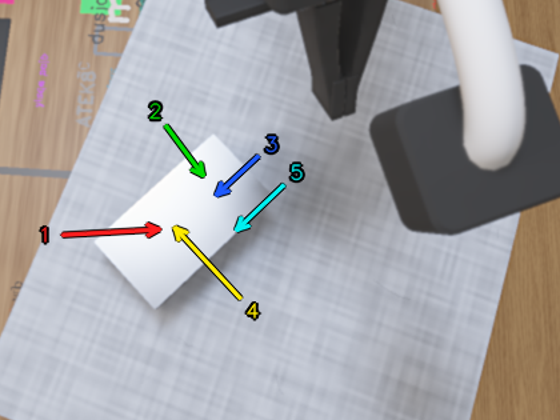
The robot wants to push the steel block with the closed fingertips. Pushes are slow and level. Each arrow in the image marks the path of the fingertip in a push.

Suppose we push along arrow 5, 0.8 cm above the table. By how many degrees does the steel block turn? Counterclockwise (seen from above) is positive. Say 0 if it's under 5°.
-15
